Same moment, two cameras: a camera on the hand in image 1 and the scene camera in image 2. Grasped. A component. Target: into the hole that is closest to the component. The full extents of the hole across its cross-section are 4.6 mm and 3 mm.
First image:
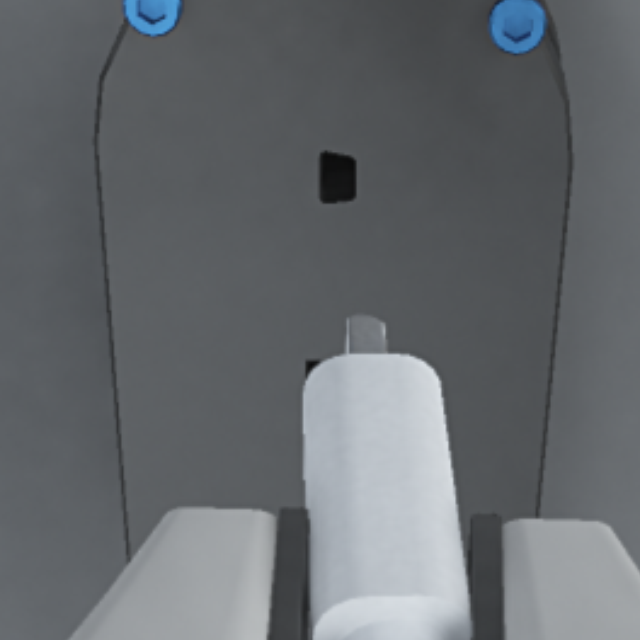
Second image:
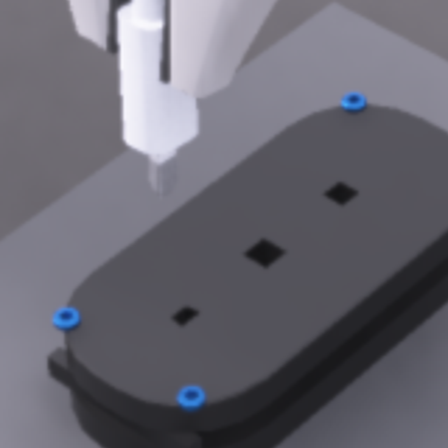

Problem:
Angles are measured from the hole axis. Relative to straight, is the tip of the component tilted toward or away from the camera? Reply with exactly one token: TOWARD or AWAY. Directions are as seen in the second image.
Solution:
TOWARD

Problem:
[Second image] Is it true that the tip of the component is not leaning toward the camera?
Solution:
No

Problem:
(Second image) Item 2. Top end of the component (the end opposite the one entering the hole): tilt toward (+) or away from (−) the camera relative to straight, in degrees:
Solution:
-8°

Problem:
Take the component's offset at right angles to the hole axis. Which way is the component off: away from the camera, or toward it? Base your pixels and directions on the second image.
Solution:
away

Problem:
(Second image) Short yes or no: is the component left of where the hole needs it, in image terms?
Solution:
Yes

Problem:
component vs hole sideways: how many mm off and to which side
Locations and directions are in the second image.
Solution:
2 mm, left

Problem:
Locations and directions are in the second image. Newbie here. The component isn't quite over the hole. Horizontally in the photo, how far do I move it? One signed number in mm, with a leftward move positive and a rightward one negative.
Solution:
-2 mm
